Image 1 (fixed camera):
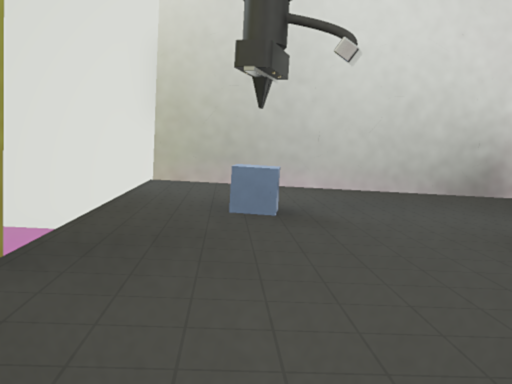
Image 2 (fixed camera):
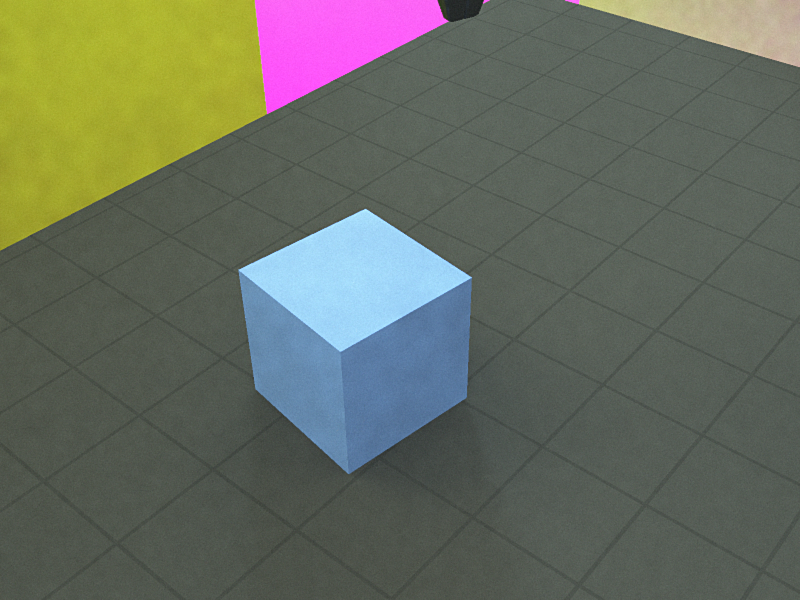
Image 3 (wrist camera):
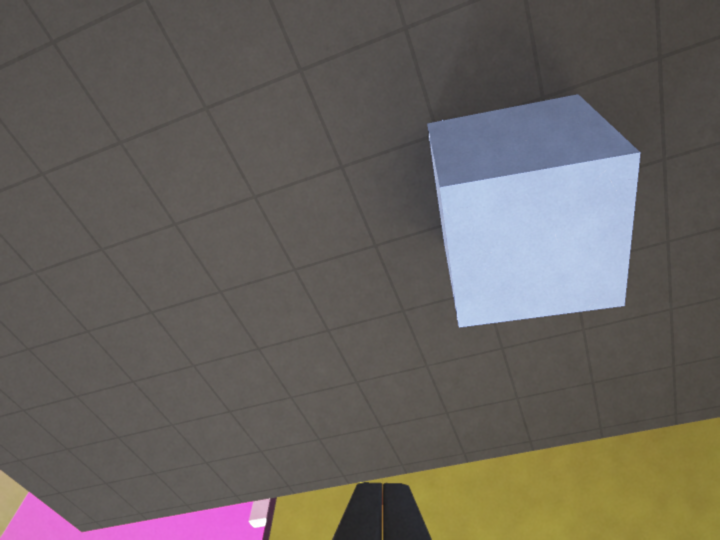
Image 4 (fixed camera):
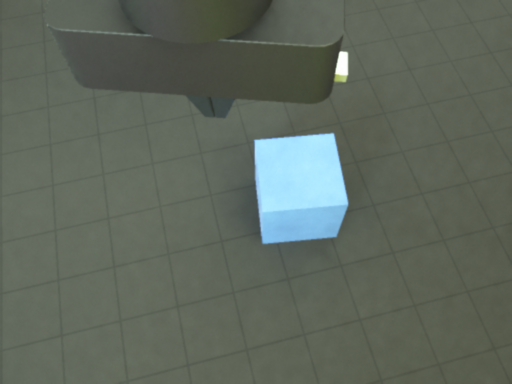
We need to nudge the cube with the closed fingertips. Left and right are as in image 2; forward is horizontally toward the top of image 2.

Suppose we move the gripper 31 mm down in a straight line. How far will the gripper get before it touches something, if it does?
All the way
